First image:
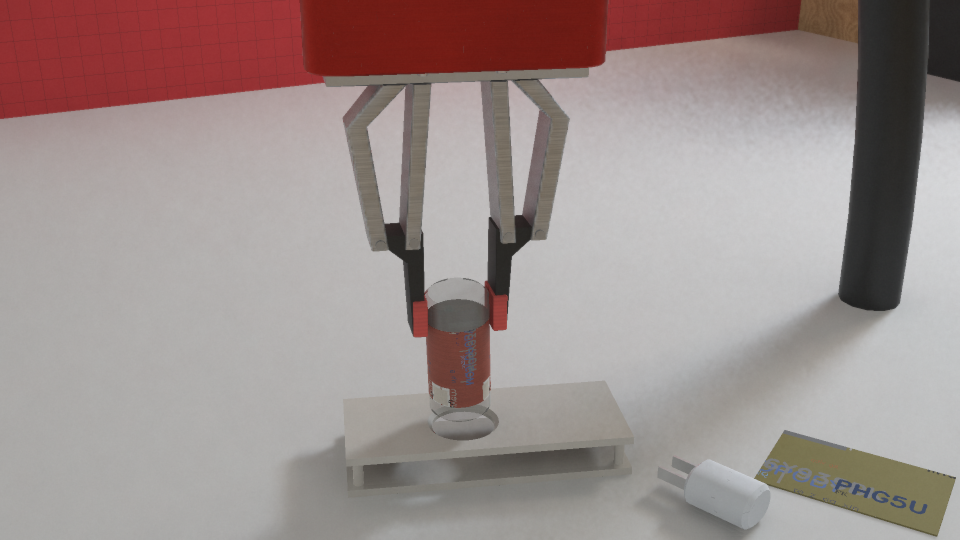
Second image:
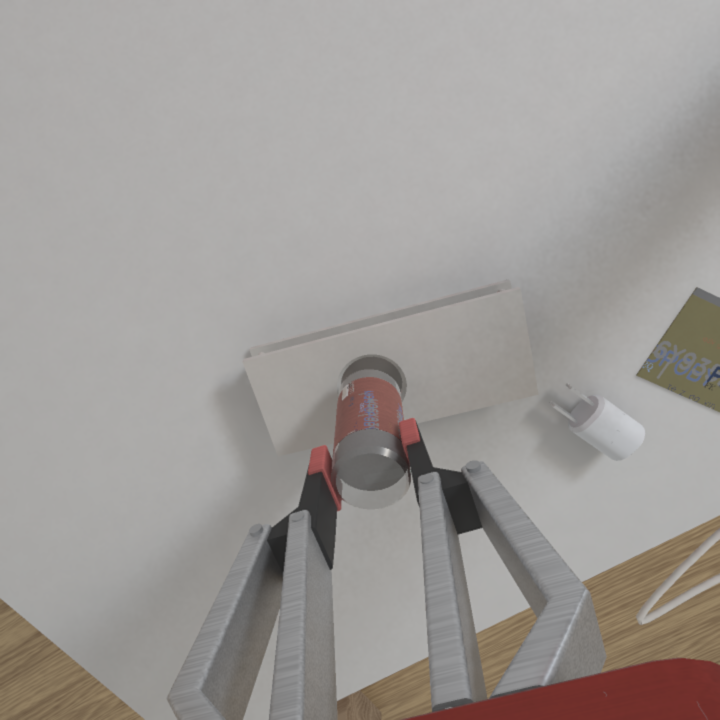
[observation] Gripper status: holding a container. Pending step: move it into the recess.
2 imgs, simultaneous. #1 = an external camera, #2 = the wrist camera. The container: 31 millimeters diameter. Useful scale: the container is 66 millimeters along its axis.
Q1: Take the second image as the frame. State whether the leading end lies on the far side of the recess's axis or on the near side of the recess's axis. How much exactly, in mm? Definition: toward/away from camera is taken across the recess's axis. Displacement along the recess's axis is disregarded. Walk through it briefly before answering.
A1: The second image: leading end at [369, 395], recess at [371, 387]
The first image: leading end at [460, 405], recess at [463, 421]
Let g be the gap along the axis, d the offset away from the second image's camera, and s the offset to the right in the second image
s ≈ -1.4 mm
In the second image it looks 3.8 mm out along the axis: 0.41 g + 0.91 d + 0.01 s = 3.8
In the first image it looks 7.7 mm out along the axis: 0.85 g - 0.52 d - 0.04 s = 7.7
Solving: g = 9.1 mm, d = 0.1 mm
Final answer: 0.1 mm to the far side
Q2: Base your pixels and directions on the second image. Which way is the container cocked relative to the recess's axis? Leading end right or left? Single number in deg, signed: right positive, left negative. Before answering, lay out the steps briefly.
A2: Leading end at [369, 395]
50 mm back along its center line: [370, 456]
If it were straight, that would be at [371, 446]
The difference has a component of 1.7 px left
At about 2.45 px/mm, that's 1.7 / 2.45 = 0.7 mm
Its back end leans asin(0.7 / 50) = 1° that way, so its leading end points right
Final answer: 1
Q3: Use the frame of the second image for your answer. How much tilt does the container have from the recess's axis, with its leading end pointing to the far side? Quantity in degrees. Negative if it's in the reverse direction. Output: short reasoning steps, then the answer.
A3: If it were straight, the container would be seen about 25° from end-on
It's seen about 30° from end-on
Its back end leans 30 - 25 = 5° to the far side, so its leading end points to the near side
Final answer: -5
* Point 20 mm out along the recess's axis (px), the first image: [463, 386]
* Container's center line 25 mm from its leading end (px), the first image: [458, 364]
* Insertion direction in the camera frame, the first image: [0.00, 0.92, 0.39]
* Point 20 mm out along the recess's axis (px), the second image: [372, 404]
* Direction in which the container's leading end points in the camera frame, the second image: [0.03, -0.43, 0.90]
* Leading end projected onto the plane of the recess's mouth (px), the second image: [368, 387]
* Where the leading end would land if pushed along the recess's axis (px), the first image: [460, 421]
